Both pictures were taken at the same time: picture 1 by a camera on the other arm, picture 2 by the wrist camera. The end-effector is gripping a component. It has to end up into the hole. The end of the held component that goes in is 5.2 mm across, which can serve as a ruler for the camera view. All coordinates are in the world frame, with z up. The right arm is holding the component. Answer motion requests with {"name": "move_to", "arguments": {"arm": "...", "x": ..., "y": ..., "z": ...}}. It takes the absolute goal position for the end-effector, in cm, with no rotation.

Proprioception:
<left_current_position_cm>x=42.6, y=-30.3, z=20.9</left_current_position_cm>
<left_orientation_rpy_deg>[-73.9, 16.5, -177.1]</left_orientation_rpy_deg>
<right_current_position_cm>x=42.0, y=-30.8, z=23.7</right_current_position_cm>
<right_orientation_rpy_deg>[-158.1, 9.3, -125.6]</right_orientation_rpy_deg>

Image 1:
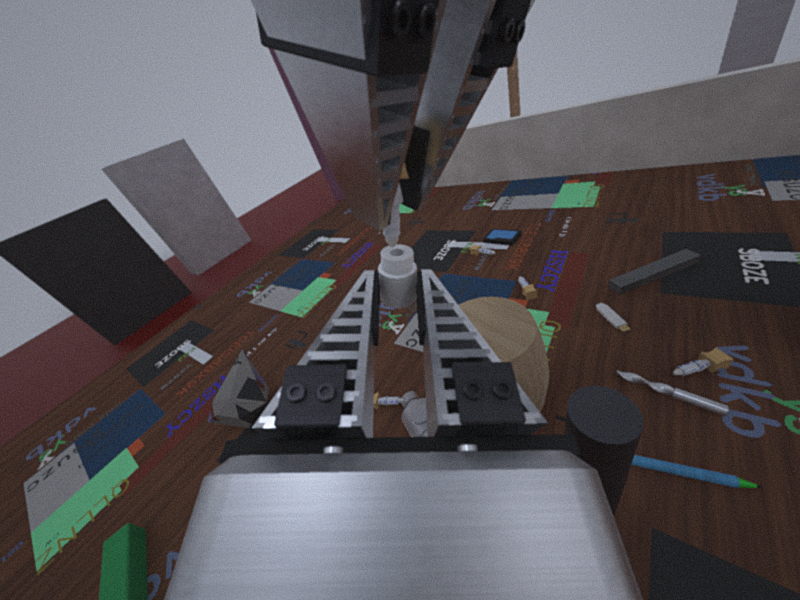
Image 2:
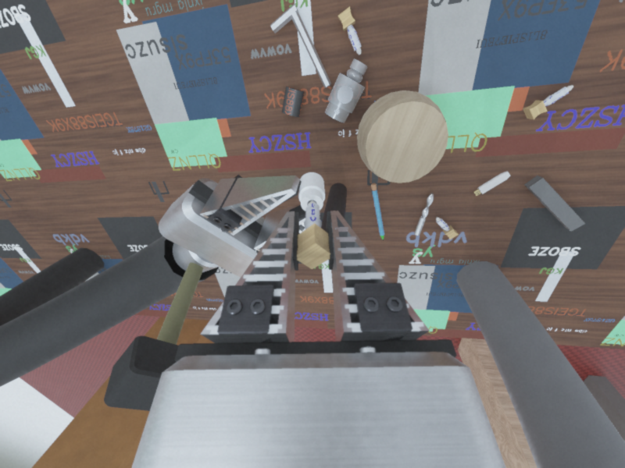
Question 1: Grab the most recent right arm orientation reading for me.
[-158.1, 9.3, -125.6]
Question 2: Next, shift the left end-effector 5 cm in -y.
{"name": "move_to", "arguments": {"arm": "left", "x": 42.6, "y": -35.3, "z": 20.9}}
